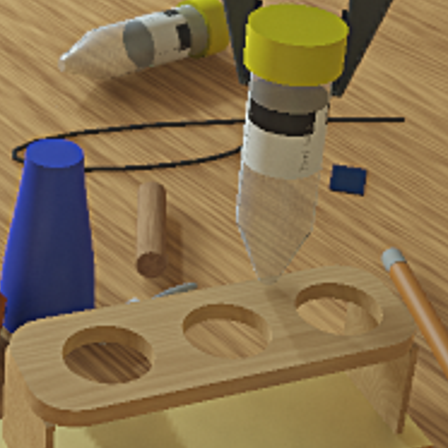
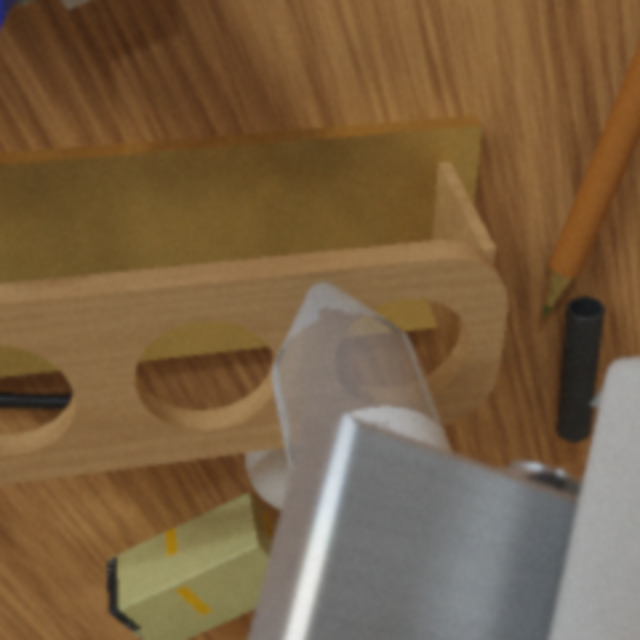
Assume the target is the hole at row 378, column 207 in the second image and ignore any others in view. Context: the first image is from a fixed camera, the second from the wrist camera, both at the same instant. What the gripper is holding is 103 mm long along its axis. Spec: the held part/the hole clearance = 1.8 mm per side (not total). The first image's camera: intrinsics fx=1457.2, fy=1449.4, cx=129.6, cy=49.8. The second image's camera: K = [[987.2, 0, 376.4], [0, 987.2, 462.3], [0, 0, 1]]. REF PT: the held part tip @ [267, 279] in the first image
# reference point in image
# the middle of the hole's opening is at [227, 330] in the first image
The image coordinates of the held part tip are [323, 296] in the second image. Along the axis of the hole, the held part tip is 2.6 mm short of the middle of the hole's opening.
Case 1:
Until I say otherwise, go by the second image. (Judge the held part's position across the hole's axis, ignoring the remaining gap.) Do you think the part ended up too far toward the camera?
Yes
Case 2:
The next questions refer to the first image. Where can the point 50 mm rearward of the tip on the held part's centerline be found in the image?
[281, 161]
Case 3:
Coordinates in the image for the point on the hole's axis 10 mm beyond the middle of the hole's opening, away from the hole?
[230, 307]
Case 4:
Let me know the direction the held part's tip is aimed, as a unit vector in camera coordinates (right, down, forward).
[-0.06, 0.90, 0.44]
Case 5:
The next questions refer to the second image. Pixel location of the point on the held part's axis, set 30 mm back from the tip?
[349, 389]
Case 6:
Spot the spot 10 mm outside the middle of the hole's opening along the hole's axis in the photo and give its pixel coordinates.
[211, 408]
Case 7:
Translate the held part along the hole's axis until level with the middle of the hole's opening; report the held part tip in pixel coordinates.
[320, 289]
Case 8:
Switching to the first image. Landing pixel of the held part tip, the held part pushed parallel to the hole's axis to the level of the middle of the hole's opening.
[266, 285]
